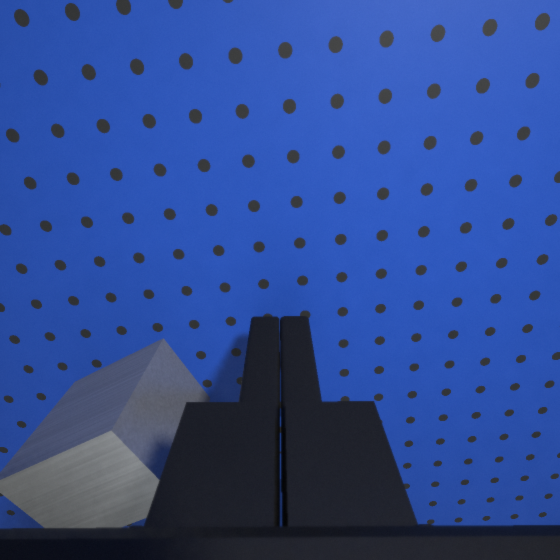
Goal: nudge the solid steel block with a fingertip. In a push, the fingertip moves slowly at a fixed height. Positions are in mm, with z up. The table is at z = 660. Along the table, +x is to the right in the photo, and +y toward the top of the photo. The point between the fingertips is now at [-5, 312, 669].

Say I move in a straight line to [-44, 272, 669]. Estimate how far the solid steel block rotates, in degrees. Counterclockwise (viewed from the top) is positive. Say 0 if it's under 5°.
-30

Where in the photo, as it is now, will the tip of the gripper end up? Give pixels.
[183, 415]

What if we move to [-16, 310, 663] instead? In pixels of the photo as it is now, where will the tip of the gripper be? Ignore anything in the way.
[250, 327]

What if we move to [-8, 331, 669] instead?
[272, 282]

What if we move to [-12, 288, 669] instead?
[262, 382]

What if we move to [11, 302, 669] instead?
[323, 353]

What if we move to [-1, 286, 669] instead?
[290, 386]
